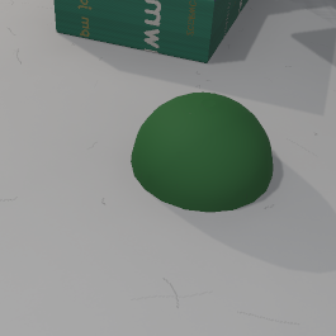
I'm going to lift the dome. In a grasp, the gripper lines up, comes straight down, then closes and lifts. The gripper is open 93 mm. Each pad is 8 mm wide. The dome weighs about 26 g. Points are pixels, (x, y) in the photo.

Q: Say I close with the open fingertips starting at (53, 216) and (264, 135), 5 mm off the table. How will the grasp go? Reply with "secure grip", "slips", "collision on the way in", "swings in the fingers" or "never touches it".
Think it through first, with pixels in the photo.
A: Way in: clear.
The fingers overlap it by 23 mm from their tips.
Width at the pads: 53 mm
Once gripped, the pads press on it about 15° from head-on.
Weight: about 26 g
Center of mass: (203, 141), 3 mm horizontally from the middle of where it's gripped
The pads can hold that.
Answer: secure grip
